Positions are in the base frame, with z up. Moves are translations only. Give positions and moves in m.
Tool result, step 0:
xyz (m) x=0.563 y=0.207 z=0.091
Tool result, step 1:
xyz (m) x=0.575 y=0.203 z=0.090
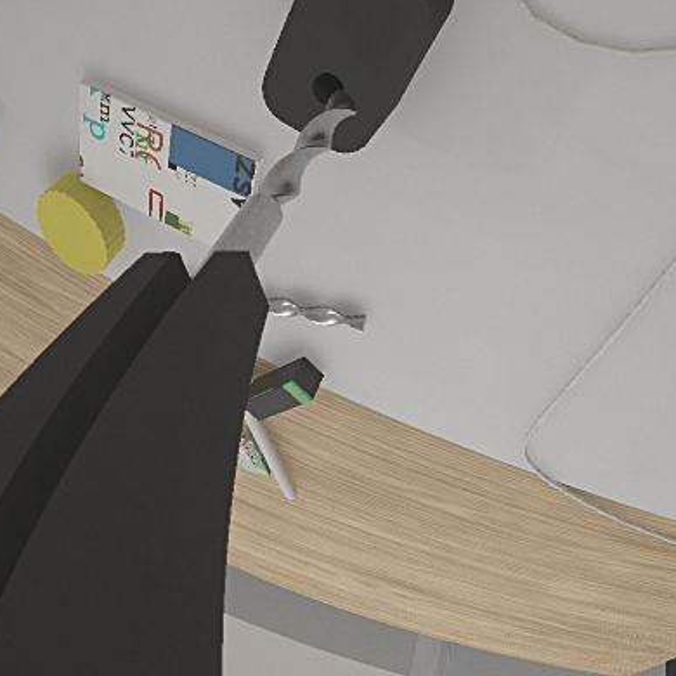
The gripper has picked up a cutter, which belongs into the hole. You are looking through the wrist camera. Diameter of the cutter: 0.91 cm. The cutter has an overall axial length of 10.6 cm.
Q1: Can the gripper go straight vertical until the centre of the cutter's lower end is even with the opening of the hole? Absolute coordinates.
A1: x=0.575 y=0.203 z=0.077

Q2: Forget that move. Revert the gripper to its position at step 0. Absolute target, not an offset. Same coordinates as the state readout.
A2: x=0.563 y=0.207 z=0.091
